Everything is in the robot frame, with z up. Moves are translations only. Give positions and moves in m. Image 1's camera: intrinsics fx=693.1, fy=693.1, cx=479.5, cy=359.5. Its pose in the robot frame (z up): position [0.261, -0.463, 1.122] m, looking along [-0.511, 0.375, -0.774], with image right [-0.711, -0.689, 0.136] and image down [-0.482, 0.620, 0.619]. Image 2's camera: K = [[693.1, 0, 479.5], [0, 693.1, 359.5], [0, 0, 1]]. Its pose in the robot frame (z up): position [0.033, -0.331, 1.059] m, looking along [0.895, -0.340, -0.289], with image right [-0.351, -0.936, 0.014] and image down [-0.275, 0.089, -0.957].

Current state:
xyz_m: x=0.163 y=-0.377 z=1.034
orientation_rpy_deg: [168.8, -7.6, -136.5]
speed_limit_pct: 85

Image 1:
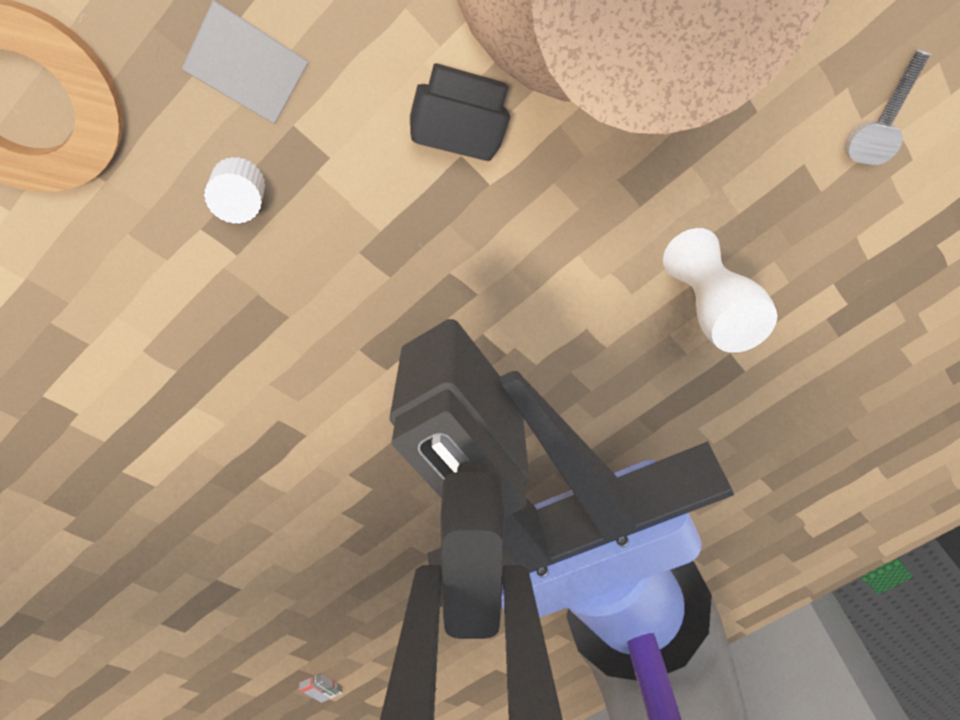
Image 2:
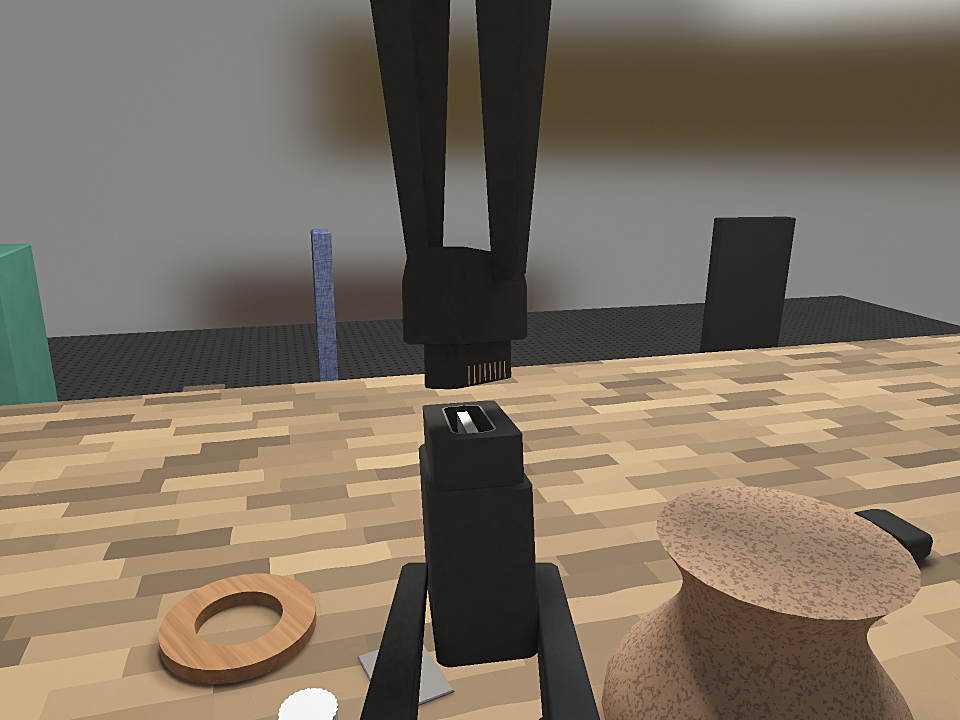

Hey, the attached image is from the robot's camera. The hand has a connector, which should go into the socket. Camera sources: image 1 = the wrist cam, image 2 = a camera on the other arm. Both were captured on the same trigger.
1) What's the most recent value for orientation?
[168.8, -7.6, -136.5]
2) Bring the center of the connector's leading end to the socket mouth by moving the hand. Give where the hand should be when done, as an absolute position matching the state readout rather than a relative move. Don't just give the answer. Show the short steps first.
Now at x=0.163 y=-0.377 z=1.034
Move by x=0.003 y=0.000 z=-0.009
x: 0.163 + 0.003 = 0.166
y: -0.377 + 0.000 = -0.377
z: 1.034 - 0.009 = 1.025
Answer: x=0.166 y=-0.377 z=1.025
